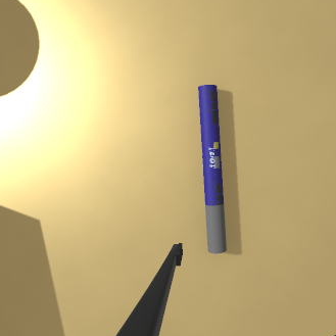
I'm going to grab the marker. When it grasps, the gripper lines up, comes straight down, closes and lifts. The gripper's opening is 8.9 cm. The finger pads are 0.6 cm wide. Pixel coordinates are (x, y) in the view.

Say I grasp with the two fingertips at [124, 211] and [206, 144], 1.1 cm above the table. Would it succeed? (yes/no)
no
